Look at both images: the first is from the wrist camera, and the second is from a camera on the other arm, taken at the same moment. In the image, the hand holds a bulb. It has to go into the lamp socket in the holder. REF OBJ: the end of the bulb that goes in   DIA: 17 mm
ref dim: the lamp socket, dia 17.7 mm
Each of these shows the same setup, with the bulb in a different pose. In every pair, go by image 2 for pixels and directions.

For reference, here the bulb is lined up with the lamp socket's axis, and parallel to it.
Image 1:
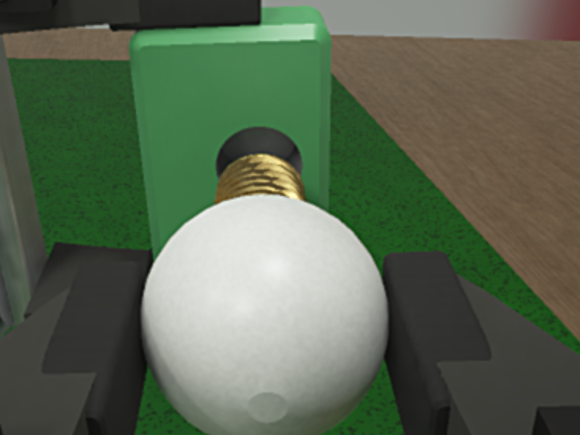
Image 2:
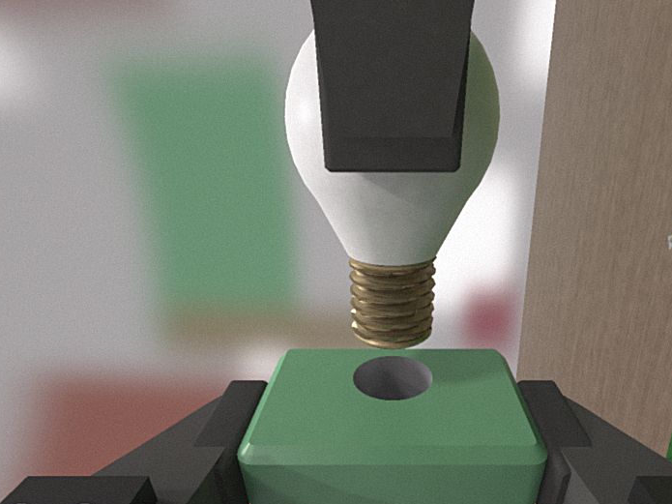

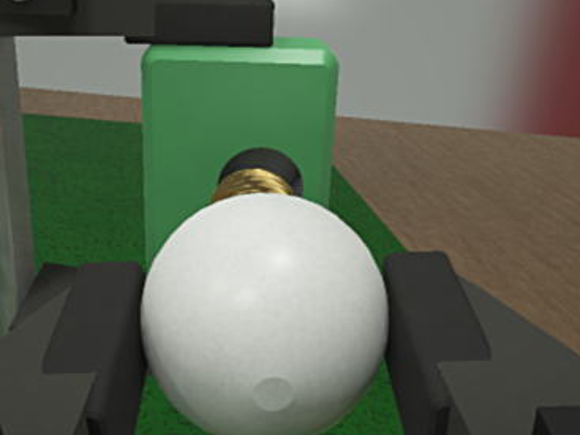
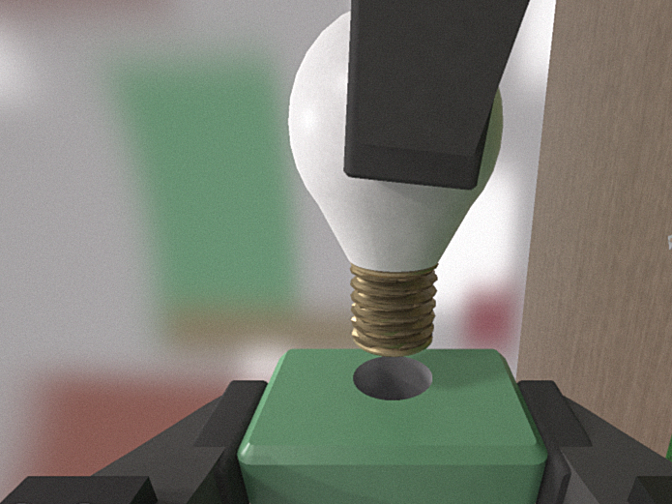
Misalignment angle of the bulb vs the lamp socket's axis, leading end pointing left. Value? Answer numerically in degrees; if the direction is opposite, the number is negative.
1

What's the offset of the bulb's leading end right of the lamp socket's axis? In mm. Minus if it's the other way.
0

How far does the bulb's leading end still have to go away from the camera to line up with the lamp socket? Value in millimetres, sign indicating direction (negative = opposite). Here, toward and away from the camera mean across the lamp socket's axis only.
2

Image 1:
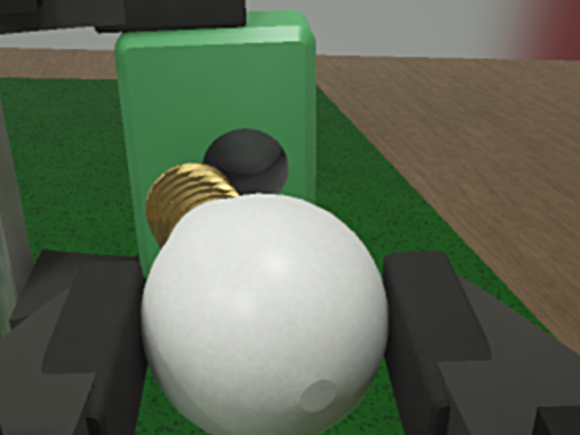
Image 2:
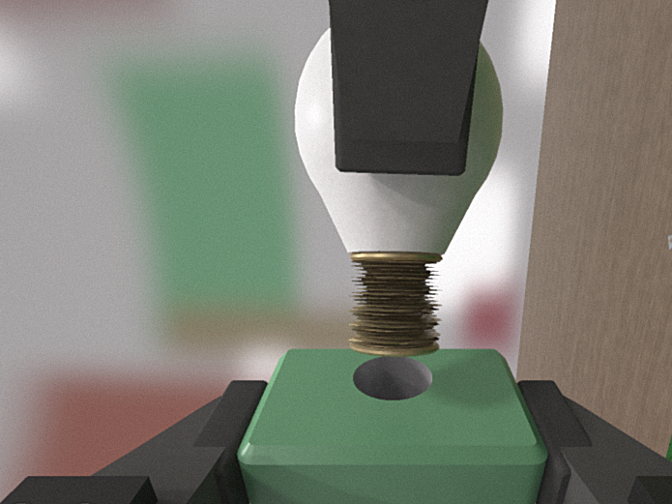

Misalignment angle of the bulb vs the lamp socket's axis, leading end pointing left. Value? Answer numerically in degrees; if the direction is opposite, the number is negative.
1

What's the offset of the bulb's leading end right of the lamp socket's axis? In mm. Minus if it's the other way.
0

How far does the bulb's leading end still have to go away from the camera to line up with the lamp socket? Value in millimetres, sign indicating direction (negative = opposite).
11

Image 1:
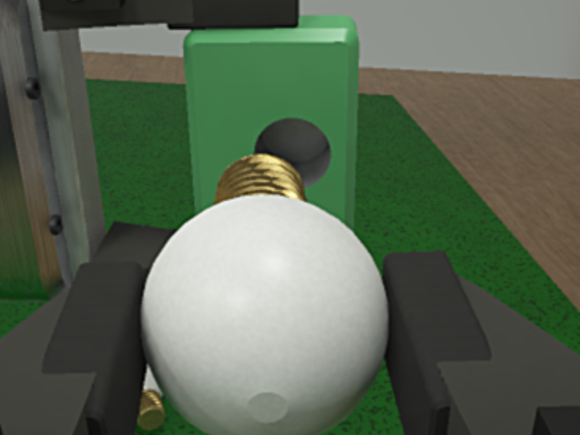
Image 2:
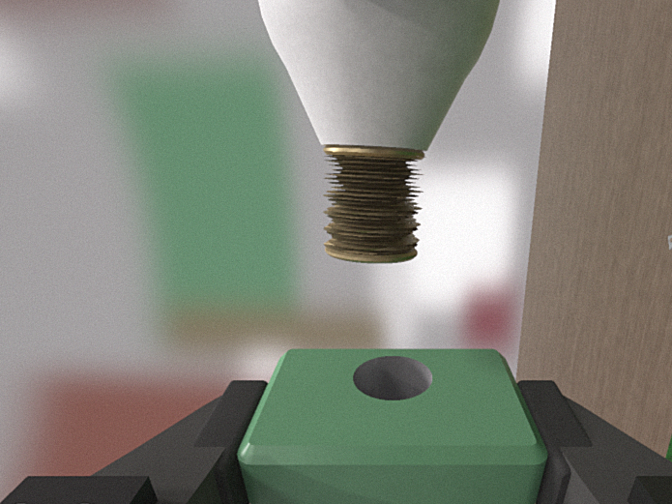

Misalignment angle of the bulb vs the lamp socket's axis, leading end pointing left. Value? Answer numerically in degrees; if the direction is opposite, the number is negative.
3

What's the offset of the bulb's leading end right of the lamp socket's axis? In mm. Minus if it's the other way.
-4

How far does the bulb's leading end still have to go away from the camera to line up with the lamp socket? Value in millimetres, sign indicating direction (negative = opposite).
4

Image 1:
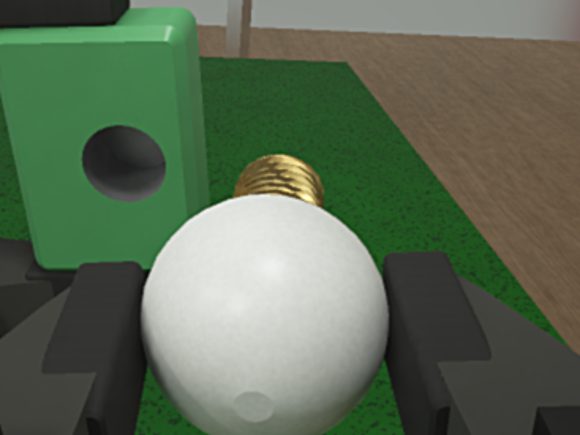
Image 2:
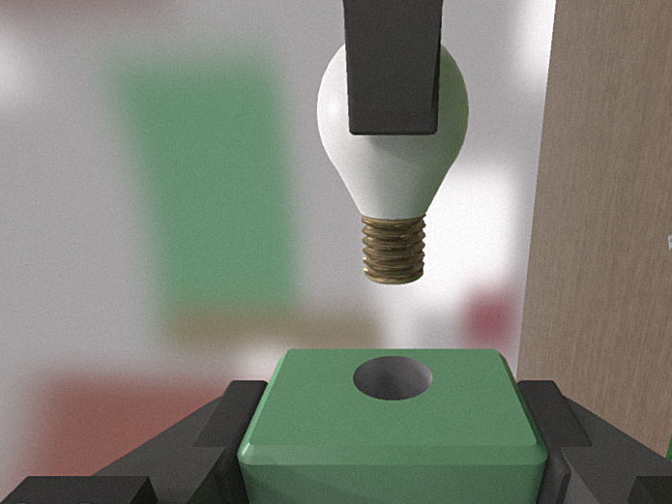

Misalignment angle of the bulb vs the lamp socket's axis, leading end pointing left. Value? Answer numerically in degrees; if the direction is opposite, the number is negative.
-1

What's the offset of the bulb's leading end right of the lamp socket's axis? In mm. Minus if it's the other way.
0

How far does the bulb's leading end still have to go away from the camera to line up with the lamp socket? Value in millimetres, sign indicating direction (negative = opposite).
-32
